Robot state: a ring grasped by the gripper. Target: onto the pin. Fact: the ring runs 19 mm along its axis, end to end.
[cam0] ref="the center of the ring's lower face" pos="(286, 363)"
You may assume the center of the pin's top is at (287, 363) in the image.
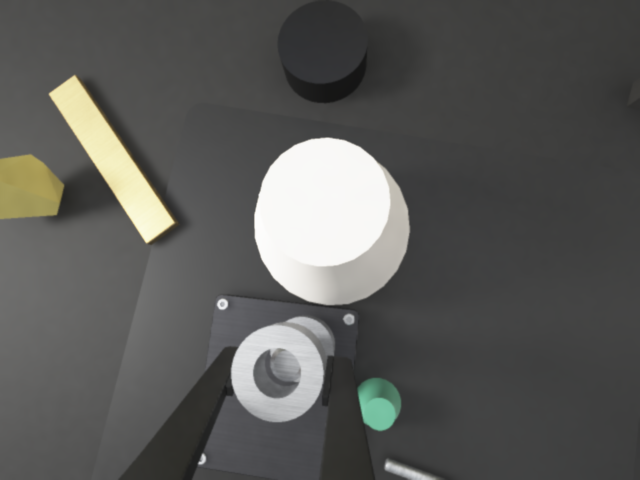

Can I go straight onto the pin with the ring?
Yes. It's lined up and straight, so guide it straight on.
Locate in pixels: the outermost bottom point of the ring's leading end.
(285, 406)
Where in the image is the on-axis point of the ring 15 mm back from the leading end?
(279, 370)
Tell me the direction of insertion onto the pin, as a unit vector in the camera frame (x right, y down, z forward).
[0.08, 0.14, 0.99]
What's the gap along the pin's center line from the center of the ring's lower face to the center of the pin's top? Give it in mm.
Unclear from nearly end-on: probably 0 to 16 mm. A look from the side would help.
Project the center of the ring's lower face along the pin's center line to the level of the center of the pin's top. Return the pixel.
(286, 363)
